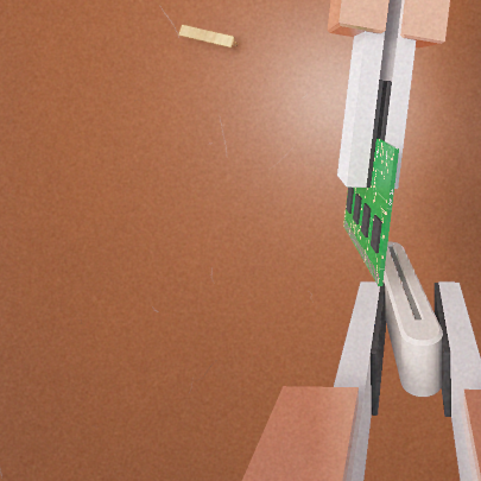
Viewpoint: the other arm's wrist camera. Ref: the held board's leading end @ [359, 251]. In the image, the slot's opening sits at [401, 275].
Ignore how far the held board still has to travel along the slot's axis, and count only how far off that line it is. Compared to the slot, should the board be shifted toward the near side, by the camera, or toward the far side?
Toward the near side, 9 mm.
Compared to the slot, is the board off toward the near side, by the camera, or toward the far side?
Toward the far side, 9 mm.
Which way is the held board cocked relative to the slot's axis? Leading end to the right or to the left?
Left
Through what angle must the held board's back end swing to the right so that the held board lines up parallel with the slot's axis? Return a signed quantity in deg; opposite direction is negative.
-7
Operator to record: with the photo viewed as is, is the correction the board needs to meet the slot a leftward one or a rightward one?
Rightward
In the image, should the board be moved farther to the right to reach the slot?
Yes
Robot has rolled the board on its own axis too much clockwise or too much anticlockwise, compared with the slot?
anticlockwise
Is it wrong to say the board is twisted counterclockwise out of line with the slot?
No
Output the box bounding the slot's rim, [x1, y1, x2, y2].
[388, 245, 422, 318]
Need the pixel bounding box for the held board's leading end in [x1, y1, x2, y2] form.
[343, 226, 381, 285]
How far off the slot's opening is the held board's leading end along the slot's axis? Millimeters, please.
6 mm
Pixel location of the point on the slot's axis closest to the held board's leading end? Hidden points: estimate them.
[401, 260]
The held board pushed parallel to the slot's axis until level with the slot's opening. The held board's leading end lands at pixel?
[359, 265]
